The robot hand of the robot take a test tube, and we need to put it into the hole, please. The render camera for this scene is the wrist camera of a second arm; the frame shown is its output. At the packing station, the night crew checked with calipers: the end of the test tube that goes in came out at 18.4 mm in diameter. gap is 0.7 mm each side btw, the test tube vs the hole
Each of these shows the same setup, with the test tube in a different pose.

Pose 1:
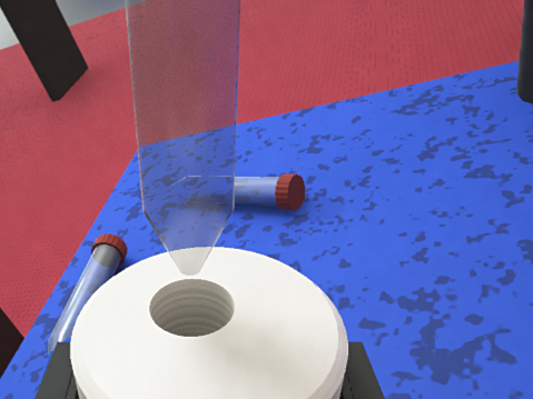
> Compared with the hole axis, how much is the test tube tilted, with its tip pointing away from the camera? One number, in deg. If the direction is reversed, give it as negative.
0
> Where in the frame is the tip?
[190, 269]
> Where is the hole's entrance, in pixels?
[192, 306]

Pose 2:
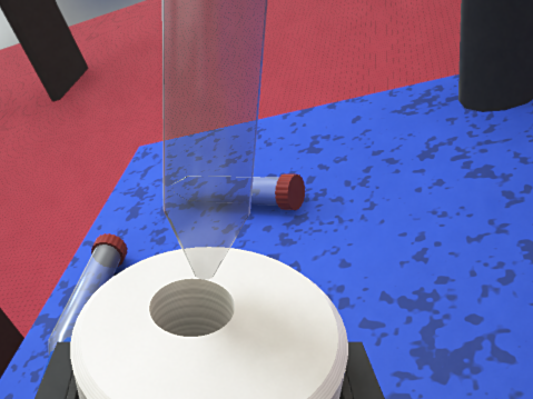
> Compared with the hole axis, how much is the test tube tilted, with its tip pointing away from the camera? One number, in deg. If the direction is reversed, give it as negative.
-7
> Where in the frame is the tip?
[204, 274]
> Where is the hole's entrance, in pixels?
[192, 306]

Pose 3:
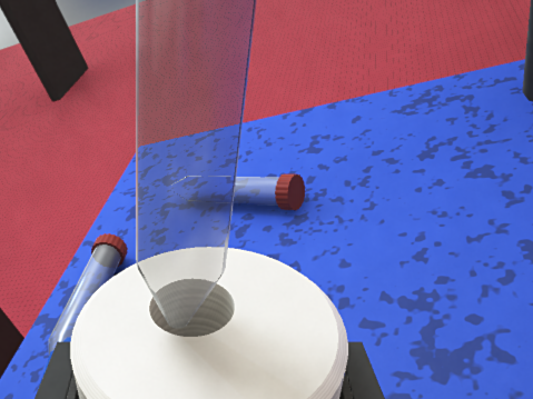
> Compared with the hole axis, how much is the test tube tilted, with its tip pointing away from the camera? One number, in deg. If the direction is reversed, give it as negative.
-2
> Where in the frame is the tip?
[177, 321]
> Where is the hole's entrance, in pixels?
[192, 306]

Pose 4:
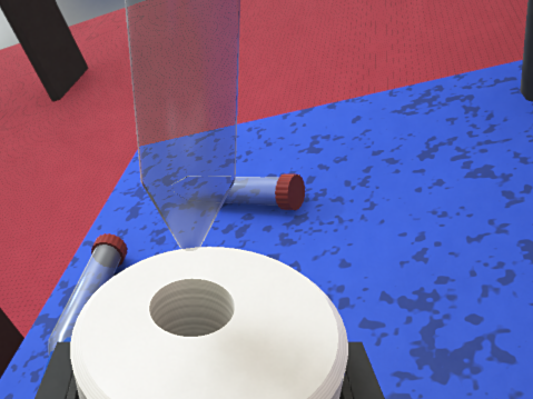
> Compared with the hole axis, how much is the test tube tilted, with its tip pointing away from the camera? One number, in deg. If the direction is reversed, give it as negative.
0
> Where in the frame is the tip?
[190, 244]
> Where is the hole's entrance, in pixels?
[192, 306]

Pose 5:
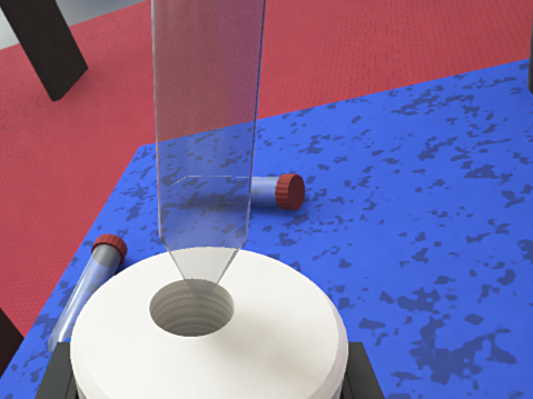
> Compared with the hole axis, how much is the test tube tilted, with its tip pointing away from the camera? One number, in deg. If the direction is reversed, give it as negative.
-1
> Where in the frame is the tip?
[201, 291]
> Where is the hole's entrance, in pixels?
[192, 306]

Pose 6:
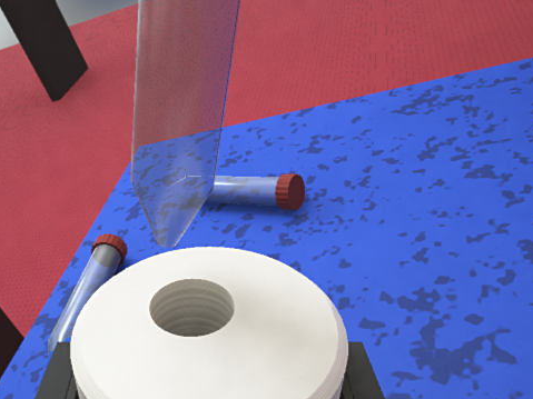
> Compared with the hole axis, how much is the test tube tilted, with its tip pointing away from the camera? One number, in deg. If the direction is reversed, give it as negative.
-2
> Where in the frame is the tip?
[166, 242]
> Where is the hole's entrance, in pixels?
[192, 306]

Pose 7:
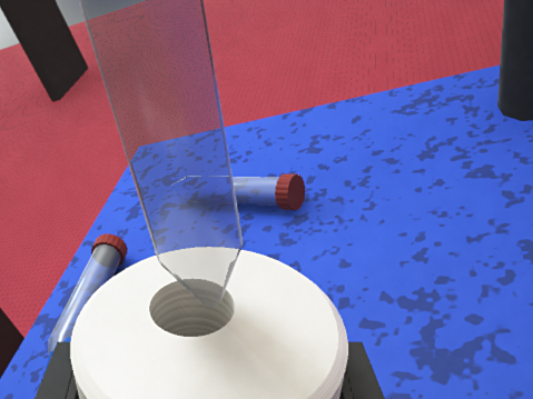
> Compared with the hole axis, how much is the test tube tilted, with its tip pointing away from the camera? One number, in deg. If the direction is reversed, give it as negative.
4
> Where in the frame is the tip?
[211, 299]
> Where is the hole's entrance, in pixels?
[192, 306]

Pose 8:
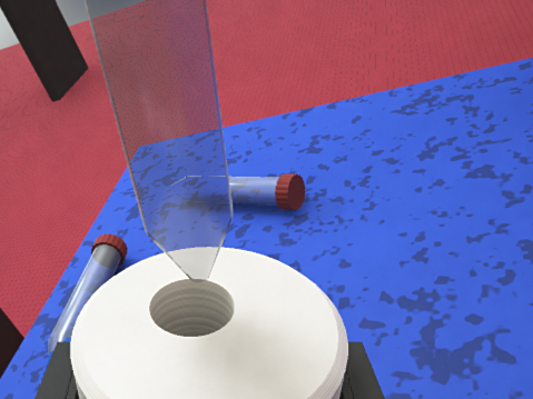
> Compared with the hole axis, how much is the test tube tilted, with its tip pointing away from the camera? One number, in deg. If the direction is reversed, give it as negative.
3
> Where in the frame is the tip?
[199, 275]
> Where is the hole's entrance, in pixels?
[192, 306]
